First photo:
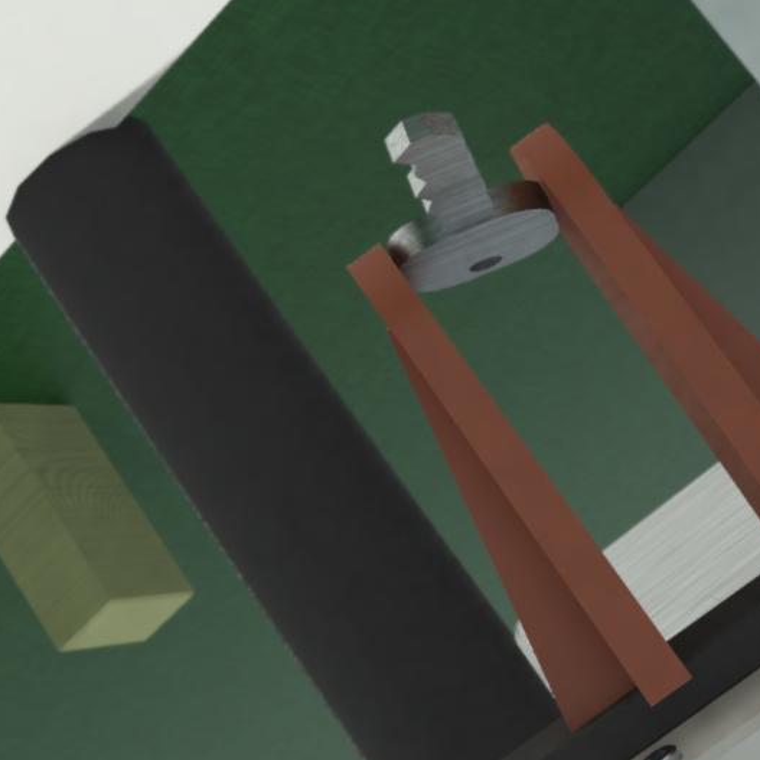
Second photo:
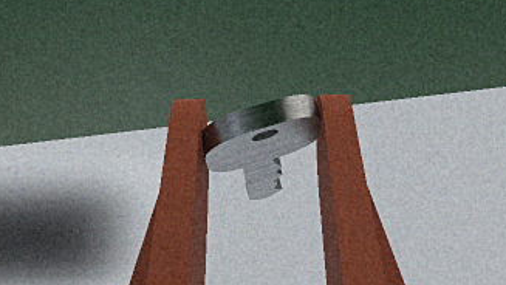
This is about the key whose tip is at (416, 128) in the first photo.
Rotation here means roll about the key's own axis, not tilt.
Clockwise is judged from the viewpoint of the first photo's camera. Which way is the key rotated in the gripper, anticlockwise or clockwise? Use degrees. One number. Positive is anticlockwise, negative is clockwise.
-15
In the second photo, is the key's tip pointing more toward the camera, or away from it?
Away
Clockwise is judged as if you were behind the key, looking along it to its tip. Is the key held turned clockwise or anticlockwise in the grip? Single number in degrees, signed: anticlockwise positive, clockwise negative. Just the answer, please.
15
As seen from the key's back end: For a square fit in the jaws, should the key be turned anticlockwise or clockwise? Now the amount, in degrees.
Clockwise, 15°
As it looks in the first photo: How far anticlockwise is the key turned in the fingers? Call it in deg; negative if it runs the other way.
-15
